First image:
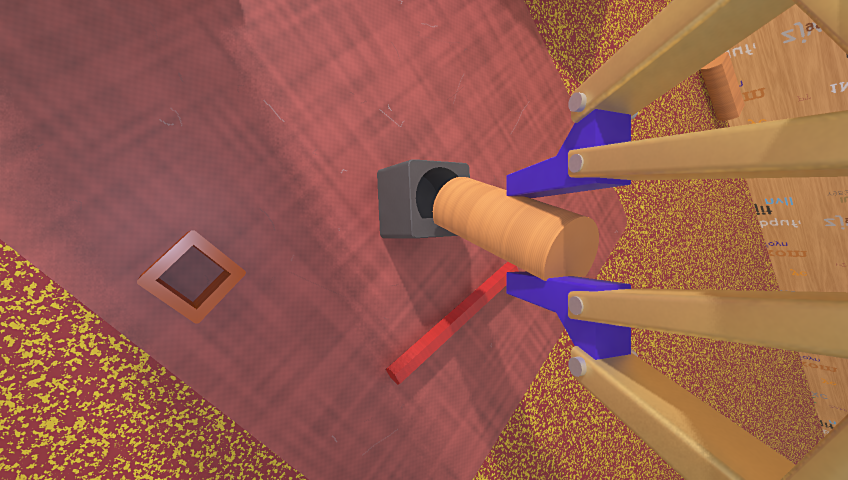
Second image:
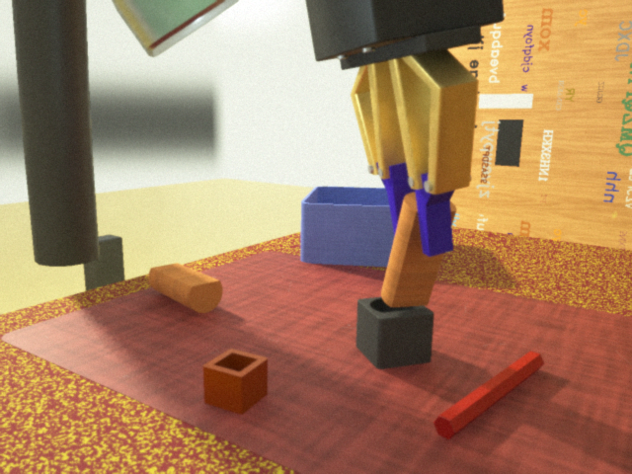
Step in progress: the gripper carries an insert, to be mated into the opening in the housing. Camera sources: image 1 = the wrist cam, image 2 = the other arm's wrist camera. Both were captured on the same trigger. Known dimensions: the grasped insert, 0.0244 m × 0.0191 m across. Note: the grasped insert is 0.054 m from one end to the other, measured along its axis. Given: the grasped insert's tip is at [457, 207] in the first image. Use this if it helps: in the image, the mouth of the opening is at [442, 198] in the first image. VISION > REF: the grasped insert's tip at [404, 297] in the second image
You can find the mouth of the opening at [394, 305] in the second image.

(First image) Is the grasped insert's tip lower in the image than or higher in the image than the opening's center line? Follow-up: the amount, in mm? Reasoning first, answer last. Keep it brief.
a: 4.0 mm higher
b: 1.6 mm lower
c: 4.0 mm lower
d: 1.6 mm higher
Leading end at [457, 207], opening at [442, 198]
Gap along the axis ≈ 5.2 mm
Pushed straight in, it lands at [449, 207]
Its miss has a component of 9.8 px toward the bottom of the picture
Scale that way ≈ 2.47 px/mm
Offset = 9.8 / 2.47 = 4.0 mm
Final answer: c
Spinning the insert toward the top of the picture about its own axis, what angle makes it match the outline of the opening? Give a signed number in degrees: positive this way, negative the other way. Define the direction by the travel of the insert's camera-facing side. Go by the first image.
-3
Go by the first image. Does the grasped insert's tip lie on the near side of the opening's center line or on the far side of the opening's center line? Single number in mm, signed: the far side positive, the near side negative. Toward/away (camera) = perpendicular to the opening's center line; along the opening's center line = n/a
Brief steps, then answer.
The first image: leading end at [457, 207], opening at [442, 198]
The second image: leading end at [404, 297], opening at [394, 305]
Let g be the gap along the axis, d the offset away from the first image's camera, and s the offset downward in the first image
s ≈ 4.0 mm
In the first image it looks 5.6 mm out along the axis: 0.6 g + 0.8 d - 0.02 s = 5.6
In the second image it looks 4.4 mm out along the axis: 0.94 g + 0.18 d - 0.28 s = 4.4
Solving: g = 5.3 mm, d = 3.1 mm
Final answer: 3.1
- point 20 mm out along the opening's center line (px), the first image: [475, 194]
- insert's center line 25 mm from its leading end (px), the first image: [502, 226]
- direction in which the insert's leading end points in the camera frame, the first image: [-0.56, -0.32, 0.76]
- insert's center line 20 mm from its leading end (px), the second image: [413, 265]
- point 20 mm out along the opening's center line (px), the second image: [396, 268]
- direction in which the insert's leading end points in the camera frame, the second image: [-0.13, 0.85, 0.51]
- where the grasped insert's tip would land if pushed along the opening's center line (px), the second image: [404, 307]
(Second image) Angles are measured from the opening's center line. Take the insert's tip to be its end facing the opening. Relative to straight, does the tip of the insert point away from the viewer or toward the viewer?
away
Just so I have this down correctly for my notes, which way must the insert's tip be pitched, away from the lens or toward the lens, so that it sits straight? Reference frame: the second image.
Toward
